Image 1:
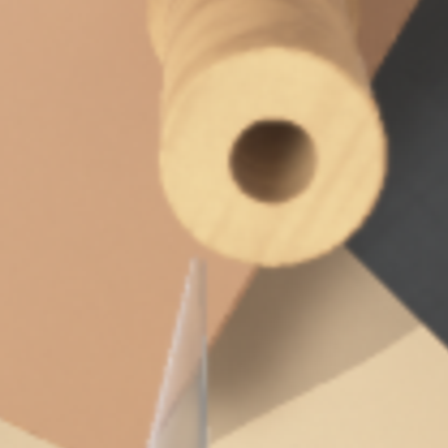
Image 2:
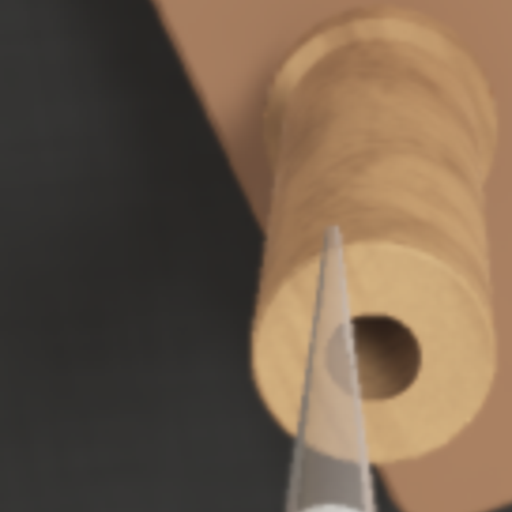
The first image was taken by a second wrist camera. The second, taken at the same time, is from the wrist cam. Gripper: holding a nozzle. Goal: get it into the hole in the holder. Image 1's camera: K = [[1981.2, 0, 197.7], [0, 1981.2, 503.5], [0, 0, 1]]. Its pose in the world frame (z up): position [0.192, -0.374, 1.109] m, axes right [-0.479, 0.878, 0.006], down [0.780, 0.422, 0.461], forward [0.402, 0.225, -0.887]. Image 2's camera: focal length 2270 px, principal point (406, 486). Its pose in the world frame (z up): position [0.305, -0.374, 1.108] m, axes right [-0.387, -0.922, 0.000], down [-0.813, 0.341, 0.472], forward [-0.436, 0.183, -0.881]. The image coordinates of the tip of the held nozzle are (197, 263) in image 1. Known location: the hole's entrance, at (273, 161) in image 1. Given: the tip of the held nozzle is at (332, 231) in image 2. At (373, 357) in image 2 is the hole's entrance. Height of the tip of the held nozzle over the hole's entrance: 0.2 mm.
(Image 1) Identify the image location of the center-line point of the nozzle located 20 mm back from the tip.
(188, 350)
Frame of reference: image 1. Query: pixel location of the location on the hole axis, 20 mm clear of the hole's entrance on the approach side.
(283, 239)
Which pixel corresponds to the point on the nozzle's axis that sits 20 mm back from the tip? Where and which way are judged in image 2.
(331, 328)
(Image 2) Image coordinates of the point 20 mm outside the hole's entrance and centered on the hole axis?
(370, 473)
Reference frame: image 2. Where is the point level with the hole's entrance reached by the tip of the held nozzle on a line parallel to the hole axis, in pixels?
(332, 230)
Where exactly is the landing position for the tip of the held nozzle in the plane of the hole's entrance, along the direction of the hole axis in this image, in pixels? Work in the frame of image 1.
(197, 262)
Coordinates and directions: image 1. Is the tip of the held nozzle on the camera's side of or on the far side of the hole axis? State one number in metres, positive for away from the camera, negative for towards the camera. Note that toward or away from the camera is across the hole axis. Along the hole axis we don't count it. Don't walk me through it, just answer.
0.0088
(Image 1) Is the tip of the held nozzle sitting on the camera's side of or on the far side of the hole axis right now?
far side
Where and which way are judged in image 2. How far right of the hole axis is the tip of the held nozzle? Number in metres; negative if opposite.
-0.0038
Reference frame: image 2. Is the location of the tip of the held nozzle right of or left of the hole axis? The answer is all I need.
left
